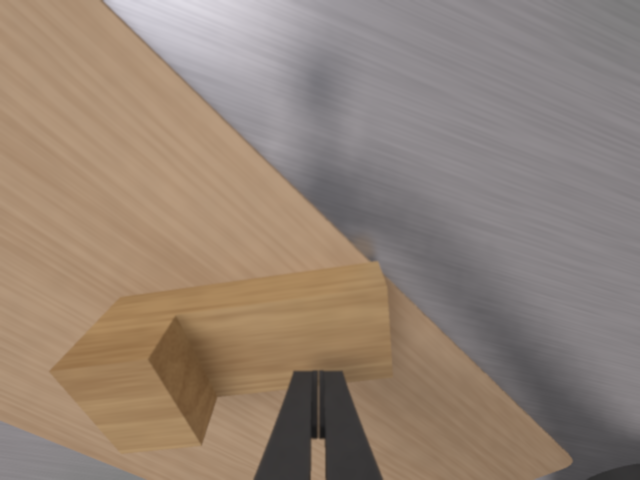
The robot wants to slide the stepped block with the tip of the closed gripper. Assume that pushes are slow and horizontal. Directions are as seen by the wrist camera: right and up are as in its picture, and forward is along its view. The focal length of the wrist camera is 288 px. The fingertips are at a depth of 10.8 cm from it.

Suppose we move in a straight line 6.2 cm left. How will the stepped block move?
It slides along with almost no turn.
